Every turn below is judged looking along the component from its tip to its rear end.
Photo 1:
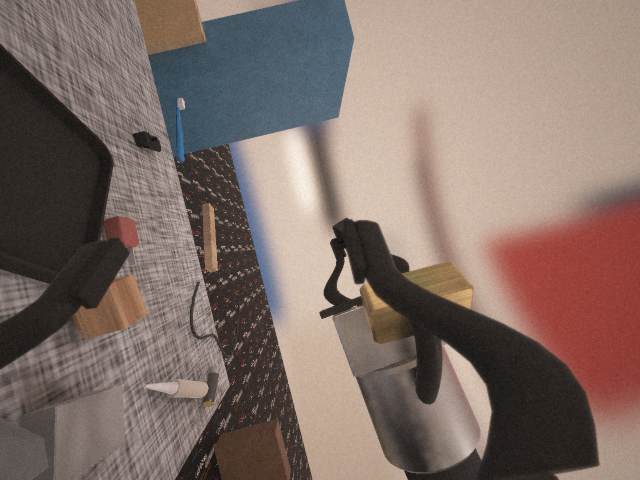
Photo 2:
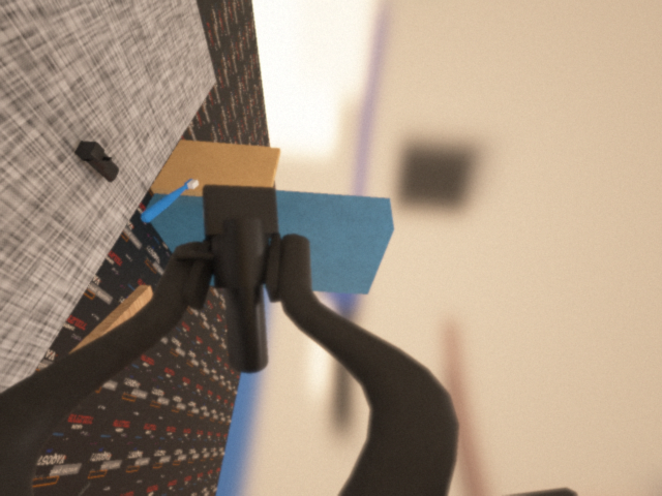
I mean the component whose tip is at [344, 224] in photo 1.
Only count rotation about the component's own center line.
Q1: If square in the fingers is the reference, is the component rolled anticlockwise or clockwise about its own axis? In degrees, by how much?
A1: anticlockwise, 22°
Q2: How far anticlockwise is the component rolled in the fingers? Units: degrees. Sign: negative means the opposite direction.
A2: 22
